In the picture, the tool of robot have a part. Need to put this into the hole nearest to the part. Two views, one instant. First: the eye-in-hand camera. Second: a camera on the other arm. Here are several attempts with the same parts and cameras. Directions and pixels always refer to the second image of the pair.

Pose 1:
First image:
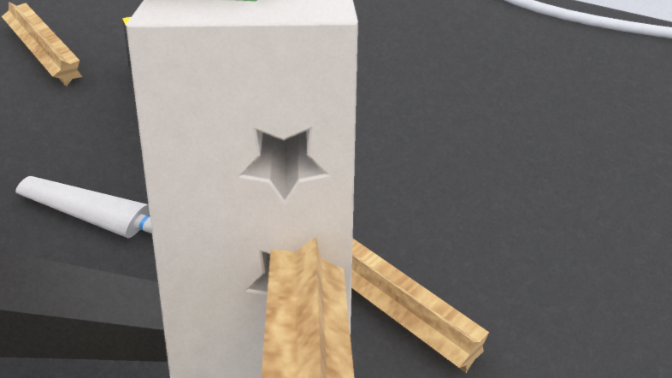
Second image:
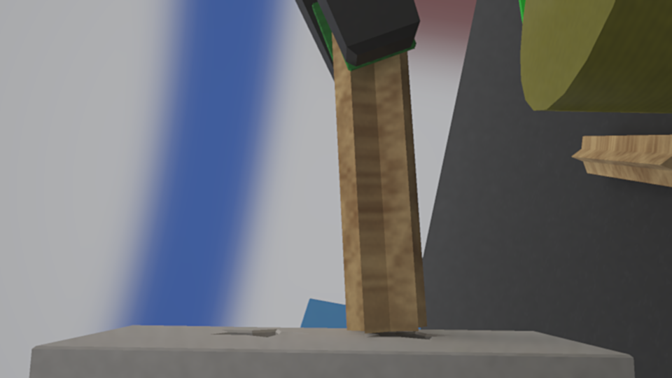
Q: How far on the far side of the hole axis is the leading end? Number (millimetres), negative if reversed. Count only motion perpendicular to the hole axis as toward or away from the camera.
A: 3.0
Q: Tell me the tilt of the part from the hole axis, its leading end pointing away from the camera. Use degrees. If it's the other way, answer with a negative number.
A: 0
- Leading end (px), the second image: (388, 329)
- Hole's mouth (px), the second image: (406, 334)
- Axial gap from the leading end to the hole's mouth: 0.6 mm

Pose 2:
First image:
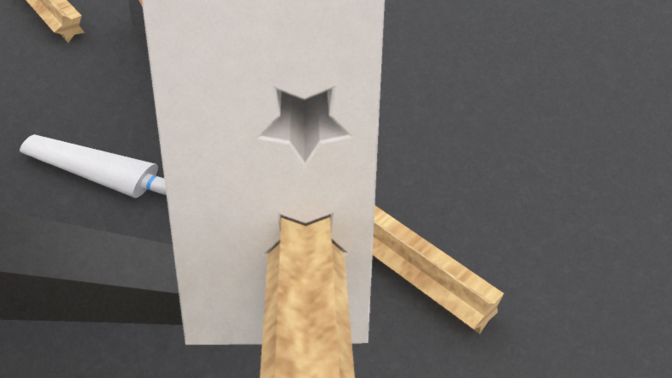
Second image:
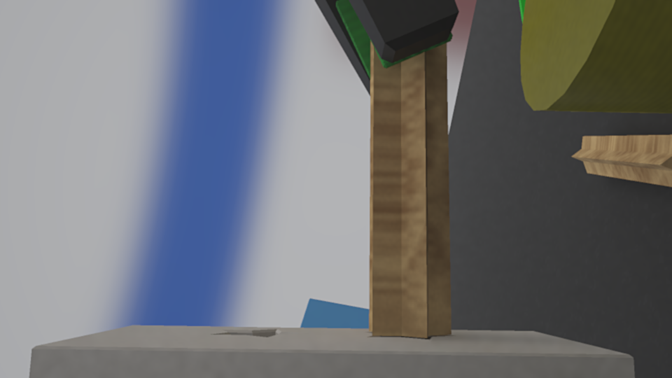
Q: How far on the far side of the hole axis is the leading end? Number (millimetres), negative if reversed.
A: 0.0
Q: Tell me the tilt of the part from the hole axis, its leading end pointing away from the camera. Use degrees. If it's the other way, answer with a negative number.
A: 0
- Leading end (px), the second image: (406, 333)
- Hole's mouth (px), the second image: (406, 334)
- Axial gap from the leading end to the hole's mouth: 0.1 mm

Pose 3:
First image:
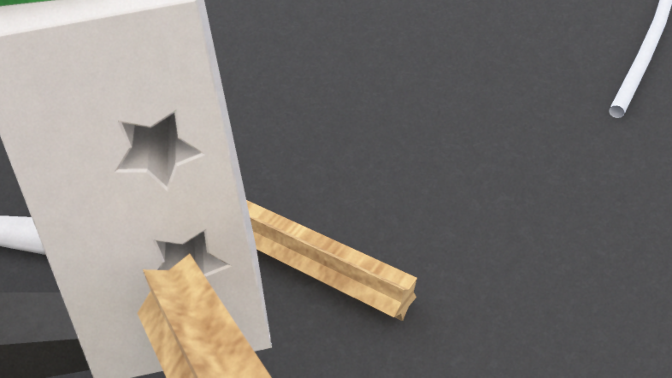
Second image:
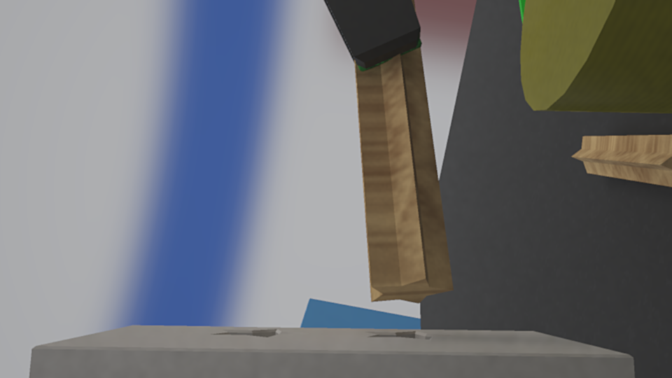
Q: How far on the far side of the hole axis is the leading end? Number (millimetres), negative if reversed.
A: -2.8
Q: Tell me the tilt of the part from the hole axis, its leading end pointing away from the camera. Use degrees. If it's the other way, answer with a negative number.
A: -17
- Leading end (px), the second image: (407, 292)
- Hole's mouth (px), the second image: (406, 334)
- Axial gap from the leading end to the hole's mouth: 7.1 mm

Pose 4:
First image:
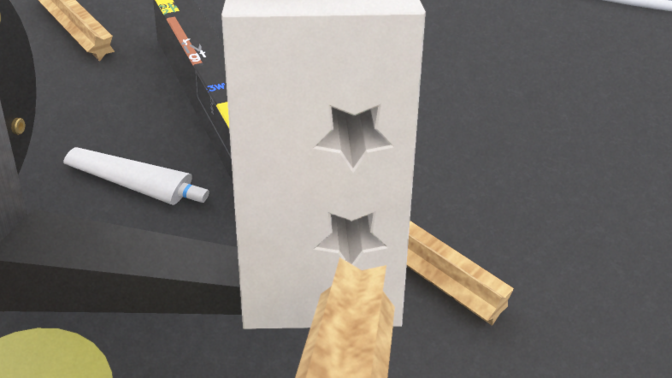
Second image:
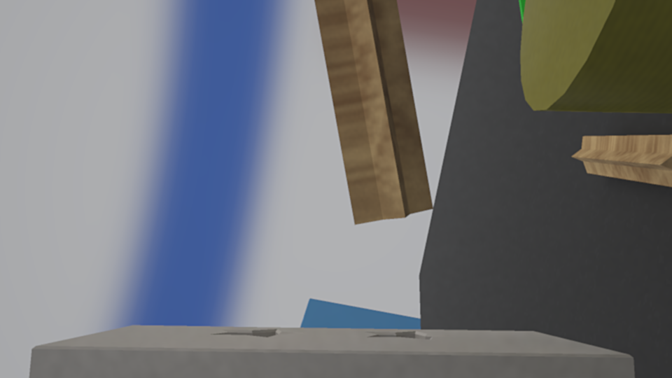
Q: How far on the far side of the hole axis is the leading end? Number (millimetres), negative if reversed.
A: -0.3
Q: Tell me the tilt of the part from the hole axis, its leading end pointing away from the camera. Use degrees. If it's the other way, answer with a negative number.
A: 12
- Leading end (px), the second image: (390, 216)
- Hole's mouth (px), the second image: (406, 334)
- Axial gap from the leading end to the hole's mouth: 20.3 mm

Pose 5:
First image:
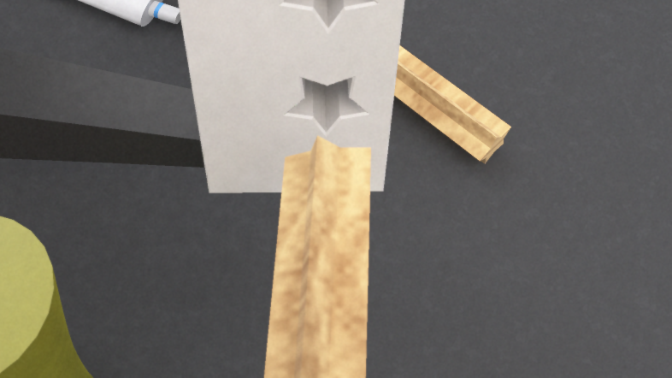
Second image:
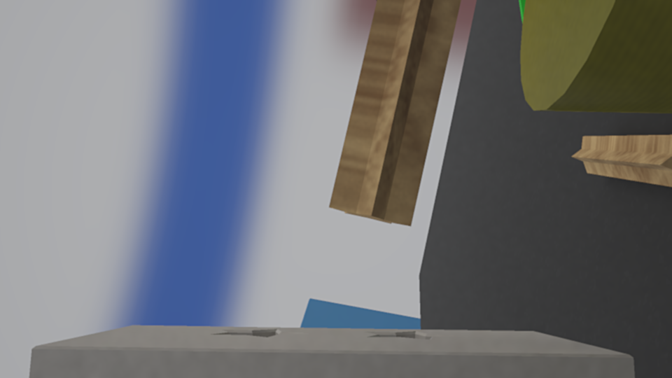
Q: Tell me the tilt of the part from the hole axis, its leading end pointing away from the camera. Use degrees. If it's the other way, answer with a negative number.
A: 3
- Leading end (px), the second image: (369, 217)
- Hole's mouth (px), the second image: (406, 334)
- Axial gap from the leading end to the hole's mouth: 20.0 mm
